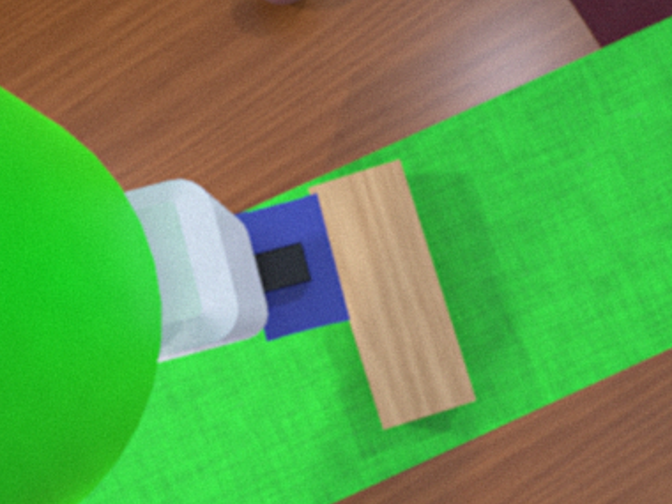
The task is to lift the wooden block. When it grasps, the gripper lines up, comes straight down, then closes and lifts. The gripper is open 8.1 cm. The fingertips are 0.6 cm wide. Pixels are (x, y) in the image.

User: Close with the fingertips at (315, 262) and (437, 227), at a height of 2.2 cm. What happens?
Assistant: It's held firmly, and lifts cleanly.
